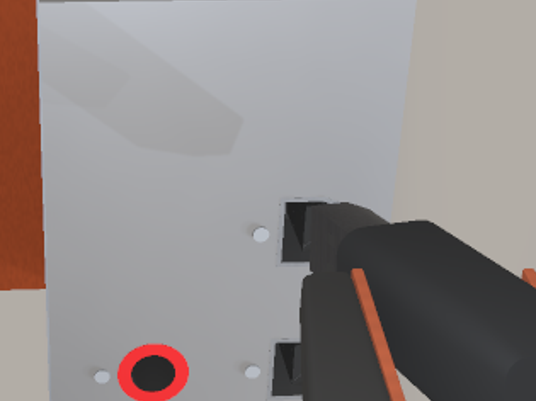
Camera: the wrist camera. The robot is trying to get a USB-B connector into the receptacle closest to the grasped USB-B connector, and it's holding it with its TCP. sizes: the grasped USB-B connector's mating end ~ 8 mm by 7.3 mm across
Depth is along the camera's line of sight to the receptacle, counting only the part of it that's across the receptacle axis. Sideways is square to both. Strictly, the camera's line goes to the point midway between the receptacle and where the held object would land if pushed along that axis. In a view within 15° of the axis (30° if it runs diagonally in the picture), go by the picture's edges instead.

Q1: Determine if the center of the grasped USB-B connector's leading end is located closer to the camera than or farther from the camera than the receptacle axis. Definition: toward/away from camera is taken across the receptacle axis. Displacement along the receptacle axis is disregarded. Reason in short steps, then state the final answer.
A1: Tip at [338, 234], receptacle at [314, 232]
Gap along the axis ≈ 7.6 mm
Pushed straight in, it lands at [324, 204]
Its miss has a component of 20.7 px closer to the camera
Scale that way ≈ 7.0 px/mm
Offset = 20.7 / 7.0 = 3.0 mm
So: Closer
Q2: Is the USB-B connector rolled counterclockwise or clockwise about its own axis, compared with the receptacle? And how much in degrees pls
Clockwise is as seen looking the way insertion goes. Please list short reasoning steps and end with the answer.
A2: Across its tip, its midline runs from [337, 265] to [339, 201]
Matched to the receptacle, that would run from [337, 265] to [339, 201]
So it's rolled about 0°
So: 0°
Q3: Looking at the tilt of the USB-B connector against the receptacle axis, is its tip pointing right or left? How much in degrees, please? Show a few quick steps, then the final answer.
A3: Tip at [338, 234]
30 mm back along its center line: [475, 338]
If it were straight, that would be at [408, 382]
The difference has a component of 79.5 px right
At about 10.76 px/mm, that's 79.5 / 10.76 = 7.4 mm
Its back end leans asin(7.4 / 30) = 14° that way, so its tip points left
So: Left, 14°
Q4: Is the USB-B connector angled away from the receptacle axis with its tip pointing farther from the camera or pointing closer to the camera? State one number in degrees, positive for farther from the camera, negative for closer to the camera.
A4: 2
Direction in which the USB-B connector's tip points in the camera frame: [-0.27, -0.31, 0.91]
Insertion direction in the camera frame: [-0.06, -0.46, 0.89]
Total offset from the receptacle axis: 3.9 mm
